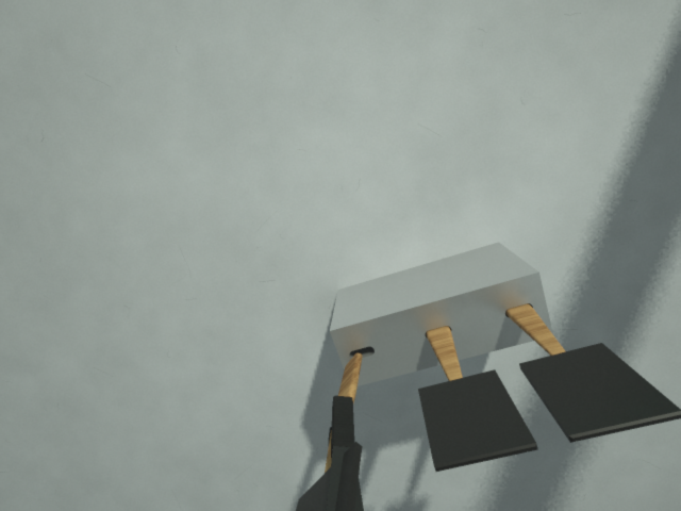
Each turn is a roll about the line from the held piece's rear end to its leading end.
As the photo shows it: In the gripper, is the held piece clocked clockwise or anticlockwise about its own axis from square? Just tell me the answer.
clockwise
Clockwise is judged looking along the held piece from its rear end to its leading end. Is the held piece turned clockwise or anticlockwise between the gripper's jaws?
clockwise
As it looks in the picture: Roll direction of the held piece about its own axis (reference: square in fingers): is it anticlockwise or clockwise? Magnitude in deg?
clockwise, 31°
